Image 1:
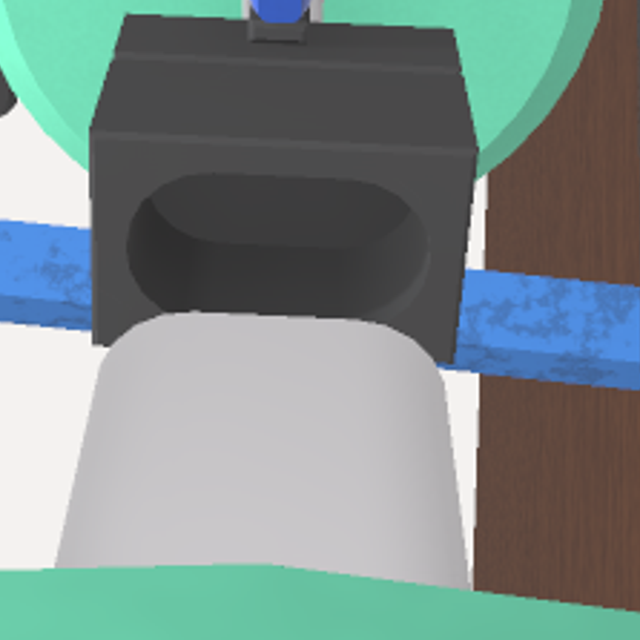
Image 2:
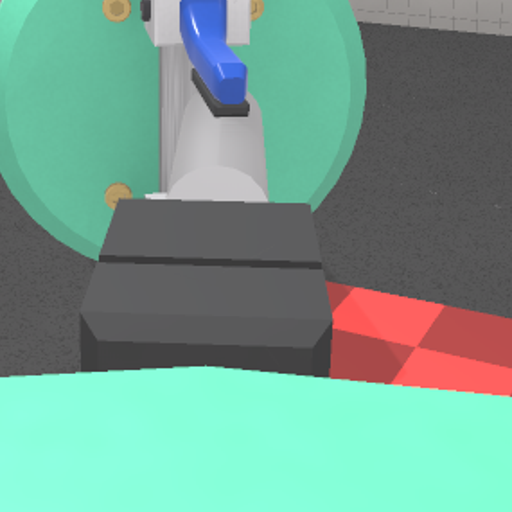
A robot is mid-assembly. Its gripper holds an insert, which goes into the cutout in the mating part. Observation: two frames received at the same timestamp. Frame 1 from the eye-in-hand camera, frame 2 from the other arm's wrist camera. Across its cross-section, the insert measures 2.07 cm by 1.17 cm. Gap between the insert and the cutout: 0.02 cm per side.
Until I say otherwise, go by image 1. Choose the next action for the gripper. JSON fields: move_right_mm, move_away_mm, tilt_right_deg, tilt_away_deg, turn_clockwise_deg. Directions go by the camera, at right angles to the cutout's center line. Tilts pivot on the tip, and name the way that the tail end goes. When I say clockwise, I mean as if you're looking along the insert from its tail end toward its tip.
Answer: {"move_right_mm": 0.0, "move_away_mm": 0.0, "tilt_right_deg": 0, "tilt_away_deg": 0, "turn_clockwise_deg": 0}

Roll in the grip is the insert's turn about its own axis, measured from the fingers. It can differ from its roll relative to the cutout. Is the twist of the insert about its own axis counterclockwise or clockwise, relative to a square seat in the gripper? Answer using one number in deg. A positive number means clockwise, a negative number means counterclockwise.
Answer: 0.0

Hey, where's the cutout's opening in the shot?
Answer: (277, 254)

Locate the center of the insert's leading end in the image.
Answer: (270, 400)

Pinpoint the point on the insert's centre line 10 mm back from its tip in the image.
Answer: (265, 508)

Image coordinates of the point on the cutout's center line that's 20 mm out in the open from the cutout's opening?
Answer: (269, 423)

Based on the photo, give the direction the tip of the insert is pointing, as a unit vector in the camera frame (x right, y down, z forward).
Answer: [0.04, -0.48, 0.88]

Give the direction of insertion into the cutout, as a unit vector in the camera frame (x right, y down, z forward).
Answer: [0.04, -0.48, 0.88]

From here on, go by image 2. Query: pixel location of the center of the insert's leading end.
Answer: (215, 254)

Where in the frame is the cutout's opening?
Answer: (211, 330)

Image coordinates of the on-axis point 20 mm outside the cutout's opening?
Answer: (216, 246)

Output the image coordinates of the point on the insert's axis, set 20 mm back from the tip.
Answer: (219, 193)

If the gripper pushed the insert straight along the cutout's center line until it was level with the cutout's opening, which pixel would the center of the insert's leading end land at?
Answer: (211, 330)

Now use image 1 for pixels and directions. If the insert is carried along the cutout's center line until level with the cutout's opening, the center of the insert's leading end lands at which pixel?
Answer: (277, 254)
